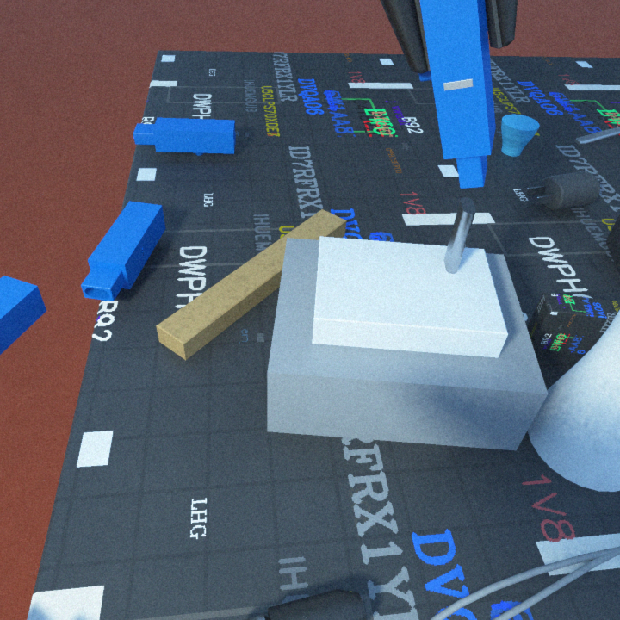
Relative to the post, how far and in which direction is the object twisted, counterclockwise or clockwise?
It's twisted 15° clockwise.
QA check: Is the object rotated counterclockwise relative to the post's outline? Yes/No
No
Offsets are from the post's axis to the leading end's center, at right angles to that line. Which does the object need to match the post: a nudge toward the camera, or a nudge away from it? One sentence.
It needs a nudge toward the camera.
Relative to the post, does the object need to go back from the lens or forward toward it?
Forward toward the lens, 2.2 mm.
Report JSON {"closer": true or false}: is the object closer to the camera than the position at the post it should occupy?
{"closer": false}
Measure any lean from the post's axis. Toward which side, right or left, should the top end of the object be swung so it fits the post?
right
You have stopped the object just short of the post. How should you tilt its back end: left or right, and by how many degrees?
Right, 19°
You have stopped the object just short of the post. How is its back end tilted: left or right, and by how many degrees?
Left, 19°
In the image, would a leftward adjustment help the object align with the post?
No
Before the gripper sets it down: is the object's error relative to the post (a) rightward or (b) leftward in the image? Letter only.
b
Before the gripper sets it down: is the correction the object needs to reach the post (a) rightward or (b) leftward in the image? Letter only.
a
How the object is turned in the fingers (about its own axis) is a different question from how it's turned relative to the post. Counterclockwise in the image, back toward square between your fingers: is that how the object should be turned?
Yes
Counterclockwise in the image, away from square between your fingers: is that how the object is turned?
No
